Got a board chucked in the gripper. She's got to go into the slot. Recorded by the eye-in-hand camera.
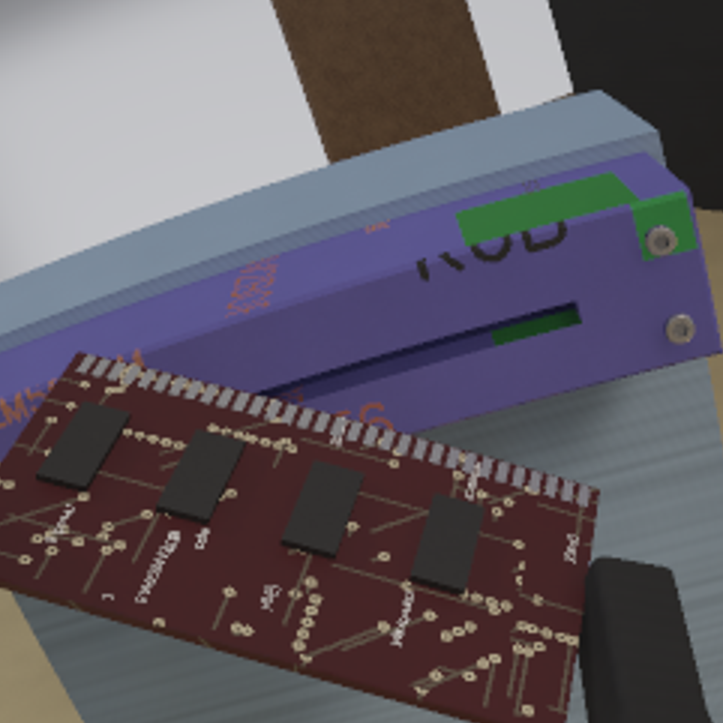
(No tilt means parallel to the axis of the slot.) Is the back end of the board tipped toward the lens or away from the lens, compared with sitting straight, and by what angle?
Away from the lens, 15°

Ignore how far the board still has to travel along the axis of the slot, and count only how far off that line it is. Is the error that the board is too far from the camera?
No

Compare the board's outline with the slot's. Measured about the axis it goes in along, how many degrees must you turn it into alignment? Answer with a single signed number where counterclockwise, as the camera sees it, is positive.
+28 degrees

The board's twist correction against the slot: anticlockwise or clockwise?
The twist correction is anticlockwise.

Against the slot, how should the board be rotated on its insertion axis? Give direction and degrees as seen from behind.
Anticlockwise 28°

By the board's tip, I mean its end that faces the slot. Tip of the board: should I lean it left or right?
Left.
